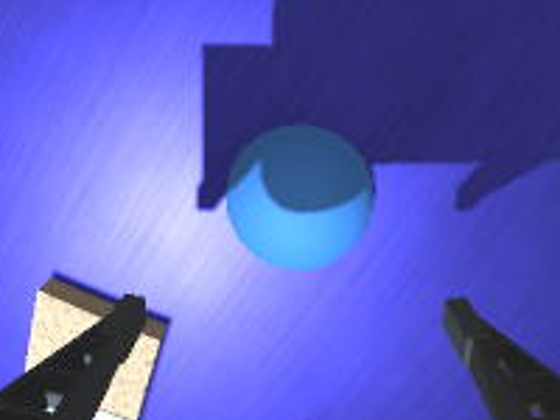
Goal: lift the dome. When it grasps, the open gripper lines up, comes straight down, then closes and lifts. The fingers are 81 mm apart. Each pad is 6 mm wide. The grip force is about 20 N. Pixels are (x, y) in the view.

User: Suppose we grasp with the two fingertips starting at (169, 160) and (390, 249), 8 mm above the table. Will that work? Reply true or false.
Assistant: true
